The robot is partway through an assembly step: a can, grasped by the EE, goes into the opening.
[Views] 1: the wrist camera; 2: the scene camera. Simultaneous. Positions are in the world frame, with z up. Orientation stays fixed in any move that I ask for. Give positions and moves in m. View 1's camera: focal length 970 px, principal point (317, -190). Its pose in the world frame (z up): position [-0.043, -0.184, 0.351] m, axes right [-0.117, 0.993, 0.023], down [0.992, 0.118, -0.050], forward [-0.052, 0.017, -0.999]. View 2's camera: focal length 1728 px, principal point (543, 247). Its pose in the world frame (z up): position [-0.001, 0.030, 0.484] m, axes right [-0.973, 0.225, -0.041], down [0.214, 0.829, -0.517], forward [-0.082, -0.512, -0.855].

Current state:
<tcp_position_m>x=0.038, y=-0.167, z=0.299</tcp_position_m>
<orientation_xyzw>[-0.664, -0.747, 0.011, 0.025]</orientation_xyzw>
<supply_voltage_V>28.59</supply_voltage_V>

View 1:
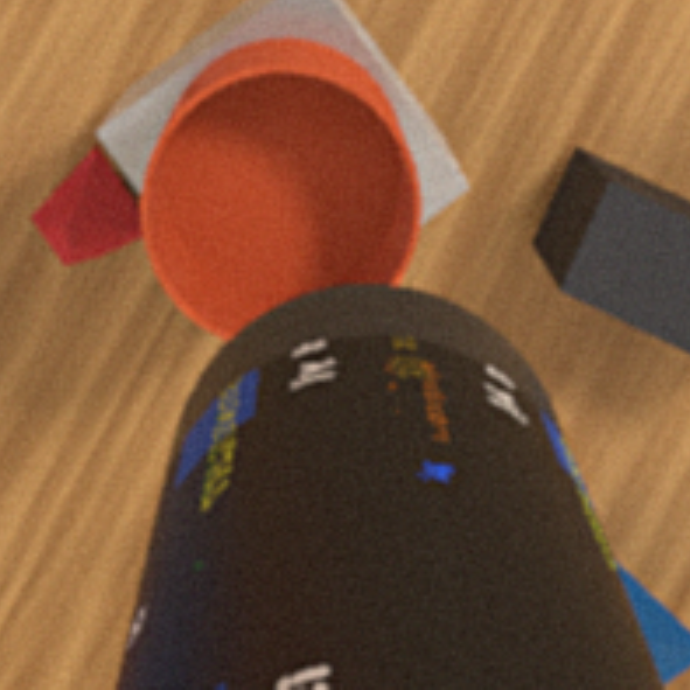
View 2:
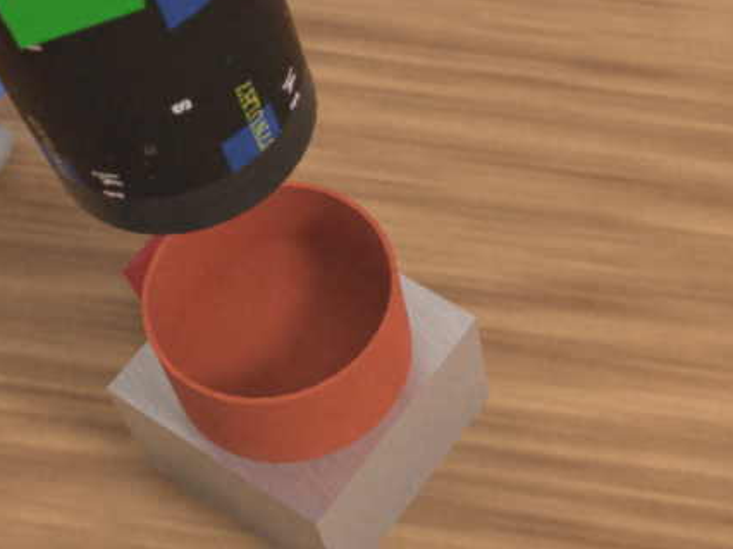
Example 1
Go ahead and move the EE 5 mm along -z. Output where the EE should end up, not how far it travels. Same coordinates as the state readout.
x=0.038, y=-0.167, z=0.294
